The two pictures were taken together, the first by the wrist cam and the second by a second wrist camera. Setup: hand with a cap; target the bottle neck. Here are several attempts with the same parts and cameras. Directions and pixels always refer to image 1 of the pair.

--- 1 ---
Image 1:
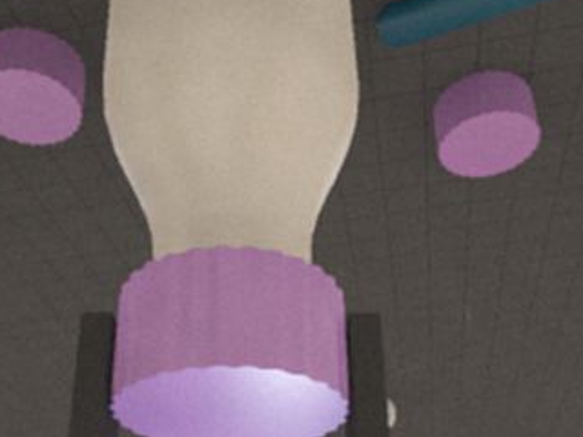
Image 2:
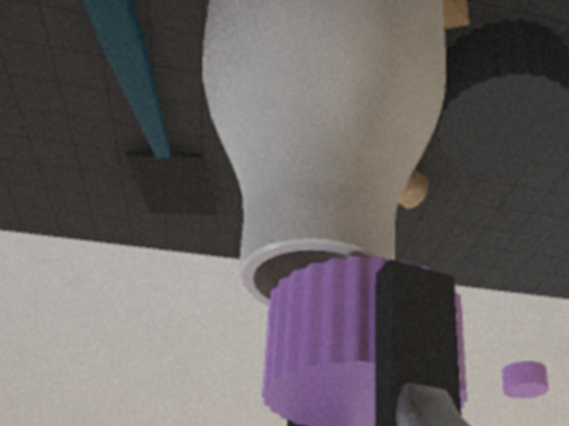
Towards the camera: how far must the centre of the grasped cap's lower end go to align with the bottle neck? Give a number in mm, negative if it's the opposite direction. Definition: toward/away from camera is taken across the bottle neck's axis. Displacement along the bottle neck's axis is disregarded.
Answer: -8.9
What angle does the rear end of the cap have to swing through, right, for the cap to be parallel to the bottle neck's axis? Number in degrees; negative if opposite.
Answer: 0.9
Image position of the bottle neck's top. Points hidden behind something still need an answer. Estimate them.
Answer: (232, 319)
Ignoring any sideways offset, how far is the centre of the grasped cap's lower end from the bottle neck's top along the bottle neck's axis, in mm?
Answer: 2.5 mm

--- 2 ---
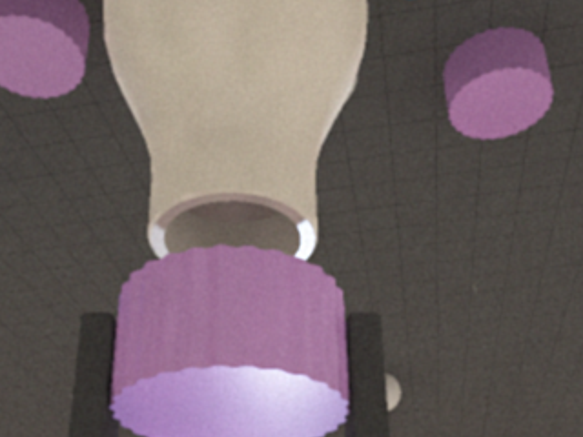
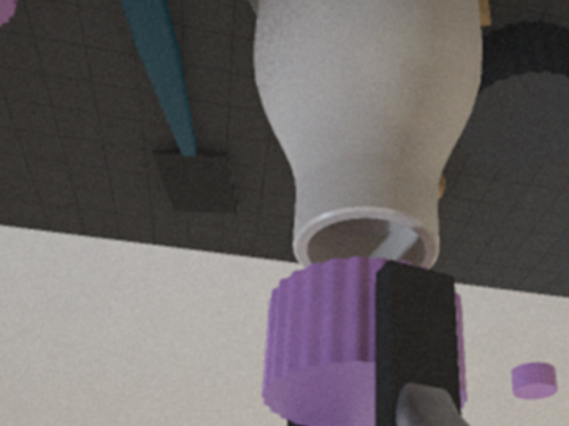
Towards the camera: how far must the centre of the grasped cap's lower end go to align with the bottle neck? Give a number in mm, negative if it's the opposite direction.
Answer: 0.0
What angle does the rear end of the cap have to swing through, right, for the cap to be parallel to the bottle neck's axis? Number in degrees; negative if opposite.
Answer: 0.0
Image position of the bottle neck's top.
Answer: (232, 242)
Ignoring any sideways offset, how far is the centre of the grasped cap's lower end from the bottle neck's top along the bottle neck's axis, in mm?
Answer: 11.0 mm

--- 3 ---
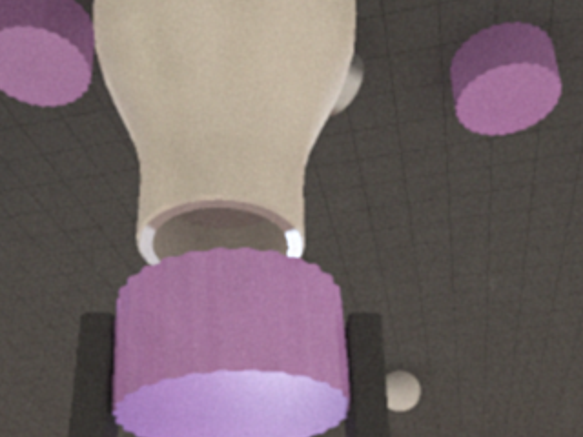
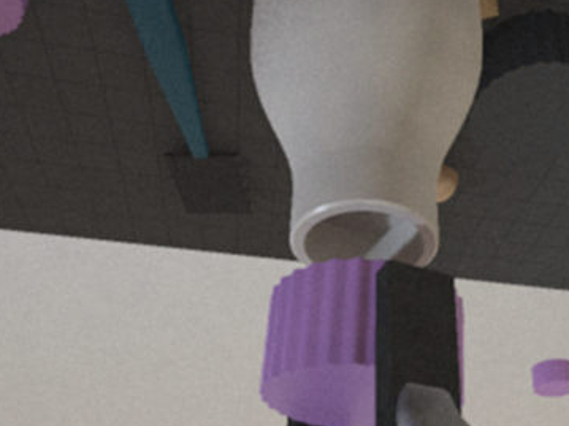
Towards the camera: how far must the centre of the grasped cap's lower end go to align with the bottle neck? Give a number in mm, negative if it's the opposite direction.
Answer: -1.4
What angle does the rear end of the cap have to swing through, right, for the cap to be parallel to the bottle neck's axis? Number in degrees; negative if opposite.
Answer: -2.3
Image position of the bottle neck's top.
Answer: (220, 247)
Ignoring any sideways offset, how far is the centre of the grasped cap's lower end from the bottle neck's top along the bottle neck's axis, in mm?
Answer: 10.8 mm
